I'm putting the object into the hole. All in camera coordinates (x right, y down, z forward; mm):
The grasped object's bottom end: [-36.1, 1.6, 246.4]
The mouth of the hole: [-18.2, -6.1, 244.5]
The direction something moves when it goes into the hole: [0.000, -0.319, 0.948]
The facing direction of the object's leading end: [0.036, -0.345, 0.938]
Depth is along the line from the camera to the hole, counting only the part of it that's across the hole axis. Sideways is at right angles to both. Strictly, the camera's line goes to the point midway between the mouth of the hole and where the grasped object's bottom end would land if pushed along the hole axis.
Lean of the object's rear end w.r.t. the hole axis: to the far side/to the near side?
far side
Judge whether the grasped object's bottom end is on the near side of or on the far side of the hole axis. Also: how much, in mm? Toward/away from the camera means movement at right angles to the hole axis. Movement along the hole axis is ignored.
13 mm to the far side
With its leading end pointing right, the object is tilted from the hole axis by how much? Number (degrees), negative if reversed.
1
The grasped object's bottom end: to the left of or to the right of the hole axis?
left
